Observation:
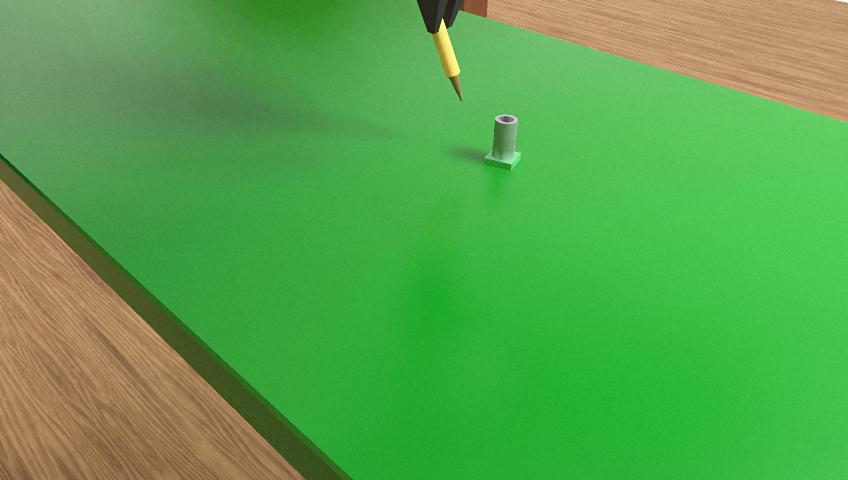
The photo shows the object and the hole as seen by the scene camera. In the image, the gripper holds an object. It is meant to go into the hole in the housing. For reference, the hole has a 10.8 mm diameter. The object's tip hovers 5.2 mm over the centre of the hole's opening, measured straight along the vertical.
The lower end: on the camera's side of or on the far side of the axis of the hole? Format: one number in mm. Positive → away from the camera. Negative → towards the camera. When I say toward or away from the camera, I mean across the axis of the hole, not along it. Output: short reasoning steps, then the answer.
Lower end at (461, 100), hole at (506, 119)
Gap along the axis ≈ 5.2 mm
Pushed straight in, it lands at (461, 107)
Its miss has a component of 8.9 px away from the camera
Scale that way ≈ 0.55 px/mm
Offset = 8.9 / 0.55 = 16.2 mm
Final answer: +16.2
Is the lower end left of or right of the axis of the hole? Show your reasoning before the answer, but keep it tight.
Lower end at (461, 100), hole at (506, 119)
Gap along the axis ≈ 5.2 mm
Pushed straight in, it lands at (461, 107)
Its miss has a component of 45.7 px left
Scale that way ≈ 1.38 px/mm
Offset = 45.7 / 1.38 = 33.1 mm
Final answer: left
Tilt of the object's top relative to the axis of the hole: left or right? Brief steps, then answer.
Lower end at (461, 100)
50 mm back along its center line: (440, 36)
If it were straight, that would be at (465, 32)
The difference has a component of 25.1 px left
At about 1.44 px/mm, that's 25.1 / 1.44 = 17.4 mm
Its top leans asin(17.4 / 50) = 20° that way, so its lower end points right
Final answer: left
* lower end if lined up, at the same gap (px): (507, 112)
